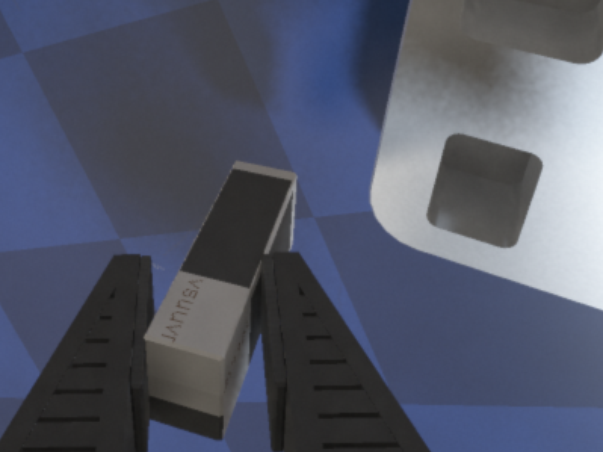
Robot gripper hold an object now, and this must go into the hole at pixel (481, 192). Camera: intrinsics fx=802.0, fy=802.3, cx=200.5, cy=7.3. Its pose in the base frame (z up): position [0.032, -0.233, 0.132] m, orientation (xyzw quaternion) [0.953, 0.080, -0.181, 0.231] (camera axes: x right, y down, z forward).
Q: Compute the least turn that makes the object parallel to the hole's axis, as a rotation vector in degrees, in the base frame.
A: [2, -3, 0]

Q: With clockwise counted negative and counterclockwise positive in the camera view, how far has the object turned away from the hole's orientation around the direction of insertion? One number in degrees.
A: +4.8°

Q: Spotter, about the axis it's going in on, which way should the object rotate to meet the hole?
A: Clockwise

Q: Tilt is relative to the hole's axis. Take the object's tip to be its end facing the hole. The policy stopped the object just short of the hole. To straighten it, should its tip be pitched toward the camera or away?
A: Its tip should be pitched toward the camera.

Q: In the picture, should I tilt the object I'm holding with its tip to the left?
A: No

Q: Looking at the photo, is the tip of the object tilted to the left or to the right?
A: To the left.

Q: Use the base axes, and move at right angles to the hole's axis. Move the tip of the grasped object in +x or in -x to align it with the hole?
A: +x

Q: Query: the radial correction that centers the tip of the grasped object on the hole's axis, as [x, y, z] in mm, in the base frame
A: [34.9, 14.9, 0.0]

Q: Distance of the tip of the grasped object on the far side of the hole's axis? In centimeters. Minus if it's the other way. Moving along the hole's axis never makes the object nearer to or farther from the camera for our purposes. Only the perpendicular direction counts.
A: +1.80

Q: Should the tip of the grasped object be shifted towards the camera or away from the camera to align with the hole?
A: towards

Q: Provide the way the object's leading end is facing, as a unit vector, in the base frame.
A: [-0.05, -0.03, -1.00]
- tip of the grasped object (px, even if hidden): (264, 202)
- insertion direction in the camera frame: [0.38, -0.41, 0.83]
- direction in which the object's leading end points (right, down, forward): [0.33, -0.40, 0.86]
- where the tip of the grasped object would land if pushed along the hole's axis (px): (267, 196)
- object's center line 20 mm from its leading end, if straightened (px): (225, 278)
